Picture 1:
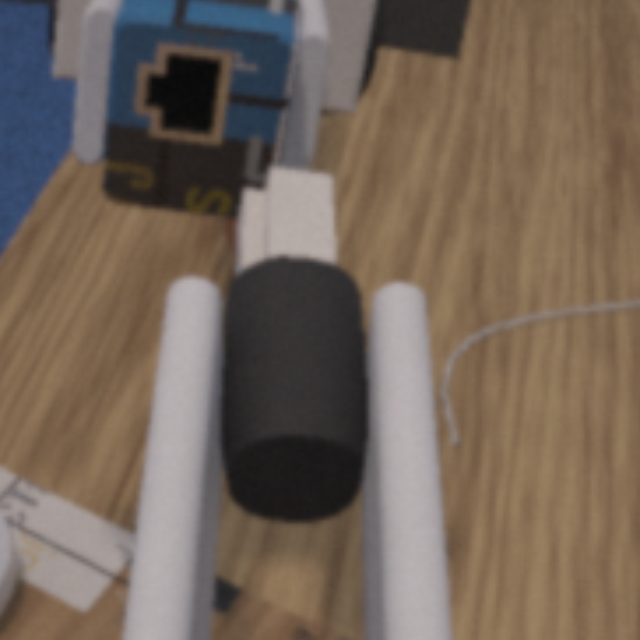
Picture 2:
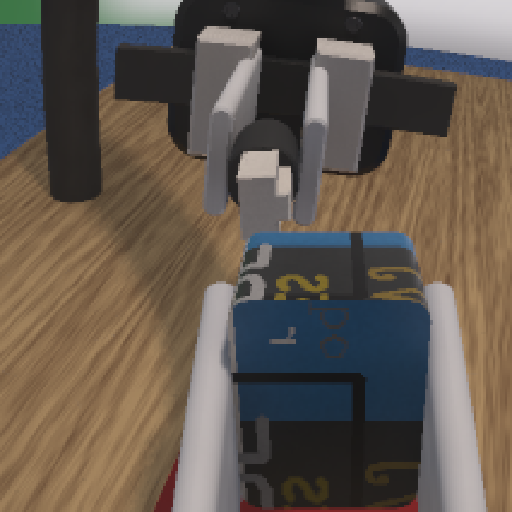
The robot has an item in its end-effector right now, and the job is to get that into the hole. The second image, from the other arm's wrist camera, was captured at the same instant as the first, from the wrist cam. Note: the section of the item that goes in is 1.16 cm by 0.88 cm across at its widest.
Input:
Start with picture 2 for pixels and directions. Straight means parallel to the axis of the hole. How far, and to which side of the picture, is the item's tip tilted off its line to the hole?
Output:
2° to the right
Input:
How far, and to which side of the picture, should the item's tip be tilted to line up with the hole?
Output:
2° to the left
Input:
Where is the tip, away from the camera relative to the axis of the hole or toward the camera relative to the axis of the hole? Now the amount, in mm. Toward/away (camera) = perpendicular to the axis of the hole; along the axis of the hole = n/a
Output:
Toward, 2.6 mm
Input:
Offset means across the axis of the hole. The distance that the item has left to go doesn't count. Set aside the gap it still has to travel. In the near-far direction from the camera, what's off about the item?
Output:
It's too near the camera.
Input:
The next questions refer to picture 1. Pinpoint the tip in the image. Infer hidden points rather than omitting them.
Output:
[291, 211]
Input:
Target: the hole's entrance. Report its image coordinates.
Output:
[190, 94]
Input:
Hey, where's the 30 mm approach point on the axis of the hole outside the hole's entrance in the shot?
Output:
[165, 247]
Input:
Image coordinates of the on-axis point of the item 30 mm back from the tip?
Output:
[294, 418]
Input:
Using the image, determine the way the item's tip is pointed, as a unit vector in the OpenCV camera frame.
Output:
[-0.01, -0.75, 0.66]
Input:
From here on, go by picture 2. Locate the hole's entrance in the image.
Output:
[336, 298]
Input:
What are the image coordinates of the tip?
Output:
[258, 208]
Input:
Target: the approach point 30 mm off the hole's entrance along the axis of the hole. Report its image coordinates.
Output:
[335, 222]
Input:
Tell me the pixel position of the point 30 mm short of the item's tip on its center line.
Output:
[265, 156]
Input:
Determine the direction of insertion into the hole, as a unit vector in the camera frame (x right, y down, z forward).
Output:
[0.00, 0.53, -0.85]
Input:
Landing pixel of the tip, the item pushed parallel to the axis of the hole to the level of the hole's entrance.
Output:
[243, 273]
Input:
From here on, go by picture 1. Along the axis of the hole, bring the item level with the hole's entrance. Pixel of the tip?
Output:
[296, 81]
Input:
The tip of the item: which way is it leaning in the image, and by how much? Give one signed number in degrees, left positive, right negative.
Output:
2°
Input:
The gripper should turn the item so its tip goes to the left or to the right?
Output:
So the tip goes to the right.
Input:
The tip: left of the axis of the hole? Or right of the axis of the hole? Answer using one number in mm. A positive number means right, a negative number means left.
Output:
13.2
